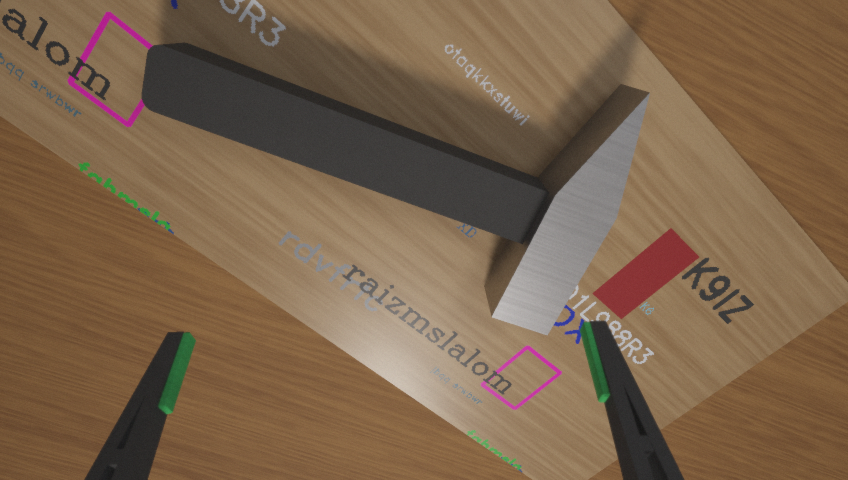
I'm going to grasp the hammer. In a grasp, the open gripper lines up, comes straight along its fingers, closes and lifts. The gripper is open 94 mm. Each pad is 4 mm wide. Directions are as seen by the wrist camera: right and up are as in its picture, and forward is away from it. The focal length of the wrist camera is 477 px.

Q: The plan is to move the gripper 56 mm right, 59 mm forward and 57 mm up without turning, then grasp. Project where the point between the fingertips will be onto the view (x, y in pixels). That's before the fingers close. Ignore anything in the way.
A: (551, 145)

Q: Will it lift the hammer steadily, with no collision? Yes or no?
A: No

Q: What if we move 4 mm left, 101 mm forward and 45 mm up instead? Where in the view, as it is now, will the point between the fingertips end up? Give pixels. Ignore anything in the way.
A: (394, 189)

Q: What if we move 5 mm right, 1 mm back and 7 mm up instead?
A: (407, 302)

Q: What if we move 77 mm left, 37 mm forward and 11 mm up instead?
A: (154, 274)

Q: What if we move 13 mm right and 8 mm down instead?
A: (442, 361)
